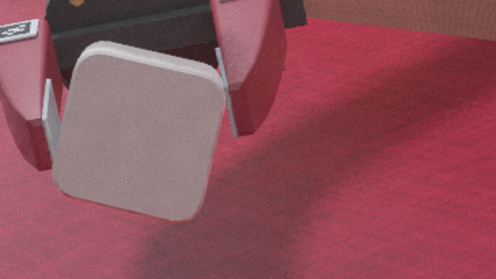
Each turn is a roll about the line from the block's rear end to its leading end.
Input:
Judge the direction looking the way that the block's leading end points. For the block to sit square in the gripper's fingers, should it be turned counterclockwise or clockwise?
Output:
clockwise

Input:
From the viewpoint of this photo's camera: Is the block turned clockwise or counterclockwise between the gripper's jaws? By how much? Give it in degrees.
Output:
24 degrees clockwise

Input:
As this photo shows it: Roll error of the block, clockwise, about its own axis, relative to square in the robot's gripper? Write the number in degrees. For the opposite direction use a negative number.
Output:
24
